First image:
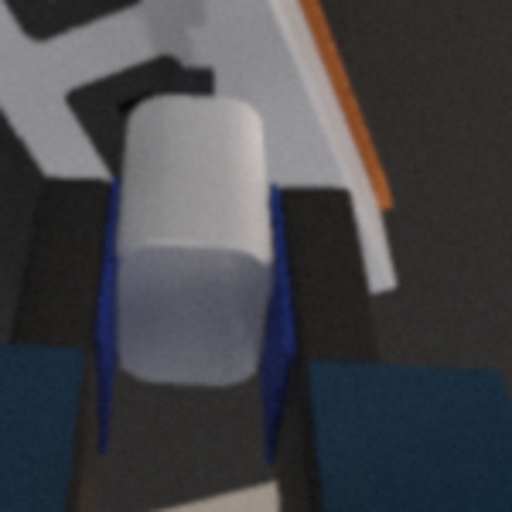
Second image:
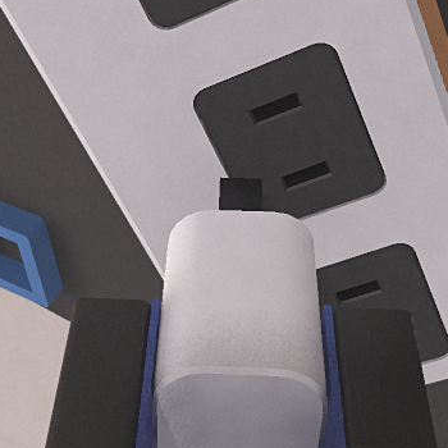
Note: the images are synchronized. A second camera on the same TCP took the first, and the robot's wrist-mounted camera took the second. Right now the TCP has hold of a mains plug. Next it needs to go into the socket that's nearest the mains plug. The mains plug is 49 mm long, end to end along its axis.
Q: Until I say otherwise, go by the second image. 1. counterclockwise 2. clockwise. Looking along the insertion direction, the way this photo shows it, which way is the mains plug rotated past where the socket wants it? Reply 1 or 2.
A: 2

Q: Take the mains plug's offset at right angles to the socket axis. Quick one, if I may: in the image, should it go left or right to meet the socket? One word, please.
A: right

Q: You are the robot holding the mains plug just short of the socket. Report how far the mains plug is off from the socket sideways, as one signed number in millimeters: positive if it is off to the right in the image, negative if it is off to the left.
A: -8.3 mm

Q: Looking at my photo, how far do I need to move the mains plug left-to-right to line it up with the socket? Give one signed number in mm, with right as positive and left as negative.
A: +8.3 mm

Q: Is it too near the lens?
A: No
